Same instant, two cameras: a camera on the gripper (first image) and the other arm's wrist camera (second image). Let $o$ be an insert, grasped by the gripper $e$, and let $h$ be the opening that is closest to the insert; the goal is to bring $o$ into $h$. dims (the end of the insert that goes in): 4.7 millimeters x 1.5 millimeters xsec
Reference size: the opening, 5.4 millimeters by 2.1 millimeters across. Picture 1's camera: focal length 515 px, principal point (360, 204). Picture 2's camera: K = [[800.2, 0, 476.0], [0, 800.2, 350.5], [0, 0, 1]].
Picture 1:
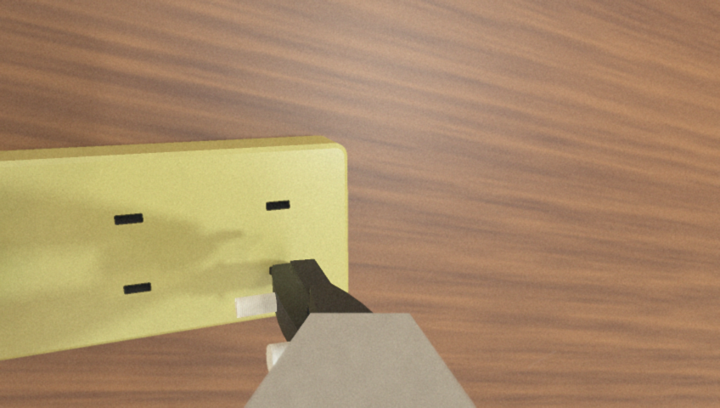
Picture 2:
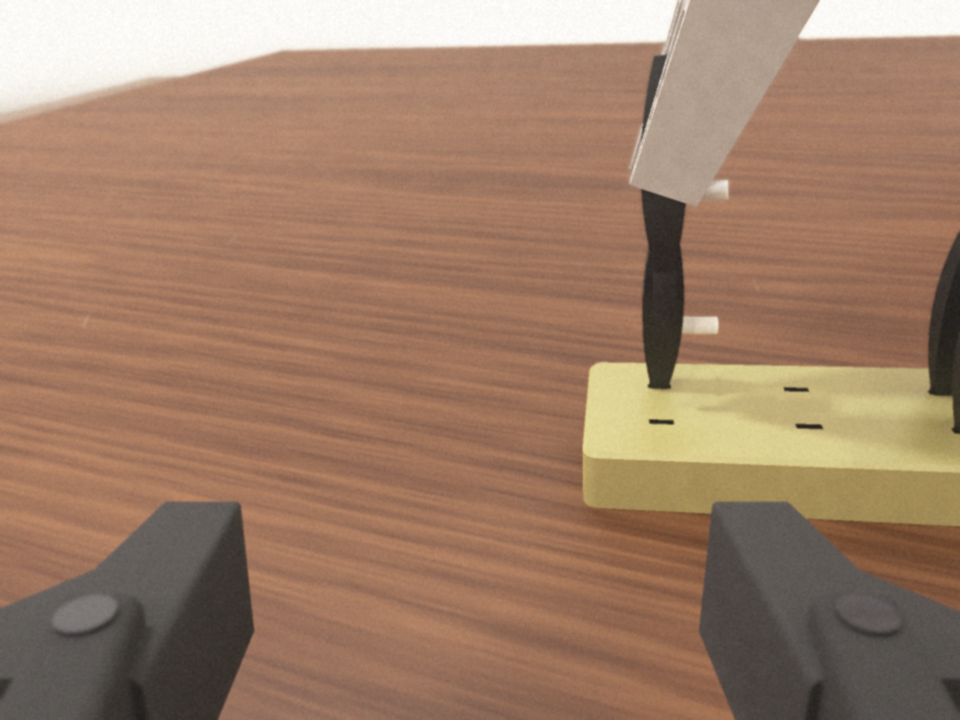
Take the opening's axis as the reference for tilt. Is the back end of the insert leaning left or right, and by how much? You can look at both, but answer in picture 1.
Right, 2.1°
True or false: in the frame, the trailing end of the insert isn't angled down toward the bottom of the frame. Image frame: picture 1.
False
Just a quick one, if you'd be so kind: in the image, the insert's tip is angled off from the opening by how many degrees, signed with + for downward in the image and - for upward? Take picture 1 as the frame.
-5.2°
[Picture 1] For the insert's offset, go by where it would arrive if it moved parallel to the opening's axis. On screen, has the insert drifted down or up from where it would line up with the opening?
Down
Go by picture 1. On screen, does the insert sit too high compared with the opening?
No
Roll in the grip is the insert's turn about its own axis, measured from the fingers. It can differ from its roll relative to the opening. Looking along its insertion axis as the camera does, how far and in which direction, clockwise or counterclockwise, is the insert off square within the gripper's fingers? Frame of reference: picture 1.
It's 4.1° clockwise off square in the fingers.
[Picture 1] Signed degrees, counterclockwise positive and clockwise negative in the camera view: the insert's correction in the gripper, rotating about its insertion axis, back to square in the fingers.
4.1°
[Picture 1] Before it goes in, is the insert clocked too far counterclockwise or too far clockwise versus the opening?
clockwise
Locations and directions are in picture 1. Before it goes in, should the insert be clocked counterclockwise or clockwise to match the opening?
counterclockwise
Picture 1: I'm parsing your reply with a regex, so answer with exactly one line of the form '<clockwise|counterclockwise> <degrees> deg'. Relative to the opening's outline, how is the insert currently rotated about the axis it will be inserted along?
clockwise 4.2 deg
